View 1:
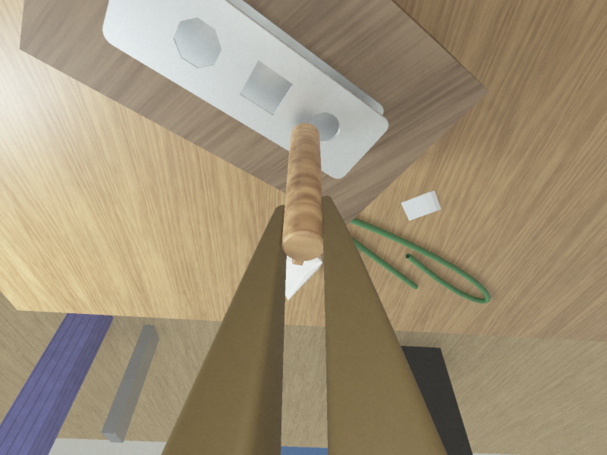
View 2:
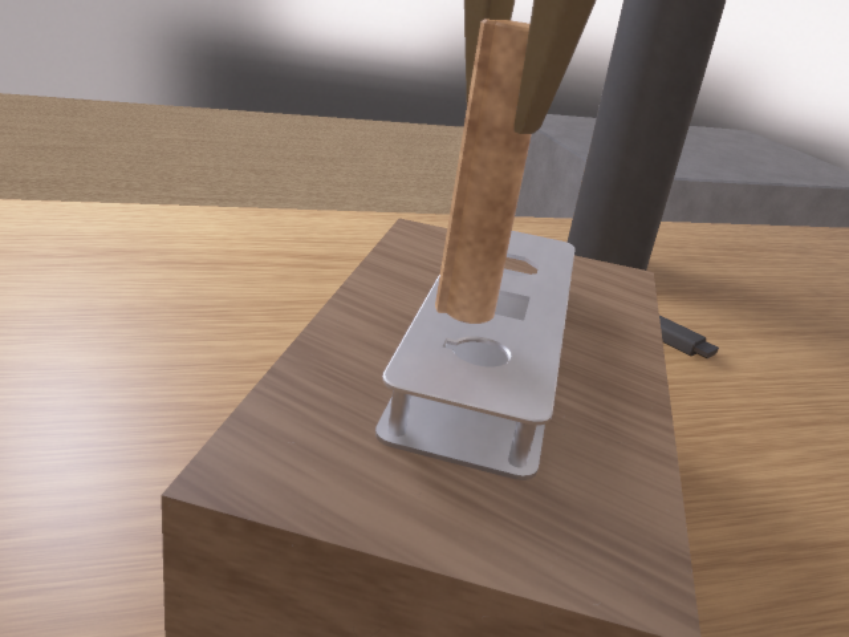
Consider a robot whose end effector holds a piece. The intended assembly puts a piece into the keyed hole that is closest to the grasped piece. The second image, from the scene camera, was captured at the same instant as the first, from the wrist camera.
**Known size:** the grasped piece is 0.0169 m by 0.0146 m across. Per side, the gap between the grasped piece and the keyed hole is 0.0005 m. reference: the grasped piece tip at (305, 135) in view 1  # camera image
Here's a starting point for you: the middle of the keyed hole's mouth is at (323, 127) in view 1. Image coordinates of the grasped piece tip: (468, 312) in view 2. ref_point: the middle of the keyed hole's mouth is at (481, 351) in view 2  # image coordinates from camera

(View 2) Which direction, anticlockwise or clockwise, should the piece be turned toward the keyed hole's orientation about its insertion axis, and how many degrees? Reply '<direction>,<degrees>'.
clockwise,21
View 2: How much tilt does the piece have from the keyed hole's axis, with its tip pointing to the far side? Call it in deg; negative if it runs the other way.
0
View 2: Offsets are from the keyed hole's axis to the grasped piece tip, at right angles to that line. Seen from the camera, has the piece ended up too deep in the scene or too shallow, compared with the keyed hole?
Too deep
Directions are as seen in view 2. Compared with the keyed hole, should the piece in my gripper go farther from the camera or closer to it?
It should go closer to the camera.
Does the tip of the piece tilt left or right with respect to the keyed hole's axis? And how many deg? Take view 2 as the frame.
0°
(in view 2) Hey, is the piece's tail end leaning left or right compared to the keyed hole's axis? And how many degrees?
0°
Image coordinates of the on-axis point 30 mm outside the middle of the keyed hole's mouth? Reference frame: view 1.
(326, 159)
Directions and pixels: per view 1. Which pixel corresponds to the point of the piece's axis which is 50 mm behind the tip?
(304, 197)
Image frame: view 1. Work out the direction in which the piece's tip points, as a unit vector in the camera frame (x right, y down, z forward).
[0.01, -0.68, 0.73]
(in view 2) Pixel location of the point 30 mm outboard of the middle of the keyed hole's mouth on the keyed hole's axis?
(501, 251)
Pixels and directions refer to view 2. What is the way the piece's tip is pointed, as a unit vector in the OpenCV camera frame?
[-0.14, 0.88, 0.45]
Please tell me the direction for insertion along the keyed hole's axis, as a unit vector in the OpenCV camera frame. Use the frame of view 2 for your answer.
[-0.14, 0.88, 0.45]
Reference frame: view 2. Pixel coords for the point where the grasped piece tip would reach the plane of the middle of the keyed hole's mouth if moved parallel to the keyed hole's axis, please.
(464, 334)
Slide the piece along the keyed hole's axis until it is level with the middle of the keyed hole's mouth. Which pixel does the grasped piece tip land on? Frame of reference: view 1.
(305, 129)
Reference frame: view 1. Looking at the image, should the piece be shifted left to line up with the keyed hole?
No
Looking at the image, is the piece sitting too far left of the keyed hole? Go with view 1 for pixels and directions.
Yes
